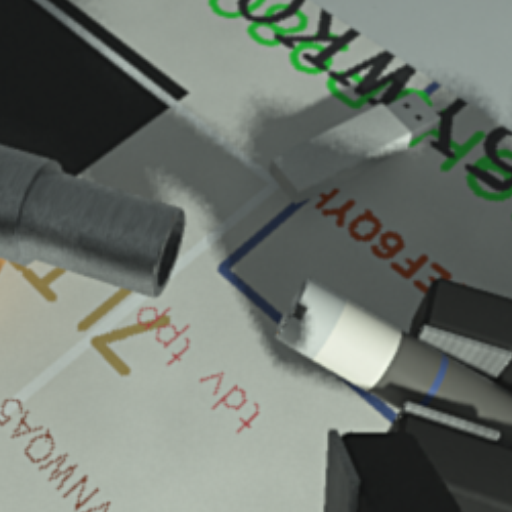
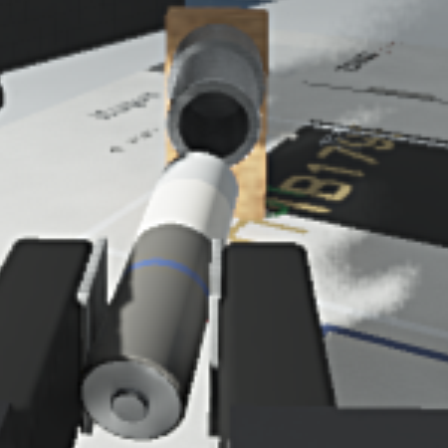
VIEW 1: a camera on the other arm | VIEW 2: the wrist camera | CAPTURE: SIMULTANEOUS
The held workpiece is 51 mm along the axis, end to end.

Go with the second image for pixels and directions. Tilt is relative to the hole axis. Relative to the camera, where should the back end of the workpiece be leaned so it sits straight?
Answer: Toward the camera
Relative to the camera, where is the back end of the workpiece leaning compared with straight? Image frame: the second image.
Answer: Away from the camera
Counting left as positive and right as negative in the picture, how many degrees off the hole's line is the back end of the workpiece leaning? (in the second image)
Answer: 7.4°
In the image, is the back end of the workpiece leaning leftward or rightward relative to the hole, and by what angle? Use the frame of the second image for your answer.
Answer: Leftward, 7.4°
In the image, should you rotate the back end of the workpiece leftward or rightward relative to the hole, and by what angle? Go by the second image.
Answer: Rightward, 7.4°
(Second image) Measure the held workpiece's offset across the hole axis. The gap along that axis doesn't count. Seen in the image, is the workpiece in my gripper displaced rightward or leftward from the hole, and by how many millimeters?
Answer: Leftward, 1.8 mm
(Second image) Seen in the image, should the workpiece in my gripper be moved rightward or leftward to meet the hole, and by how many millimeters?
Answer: Rightward, 1.8 mm
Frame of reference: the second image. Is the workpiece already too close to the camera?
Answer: No
